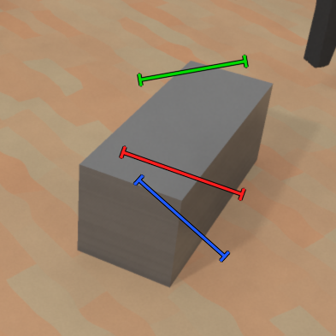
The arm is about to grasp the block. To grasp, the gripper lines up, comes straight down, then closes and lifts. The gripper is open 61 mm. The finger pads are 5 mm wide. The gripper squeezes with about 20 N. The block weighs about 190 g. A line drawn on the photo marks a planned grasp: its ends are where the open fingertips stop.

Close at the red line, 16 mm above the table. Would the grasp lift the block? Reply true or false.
true
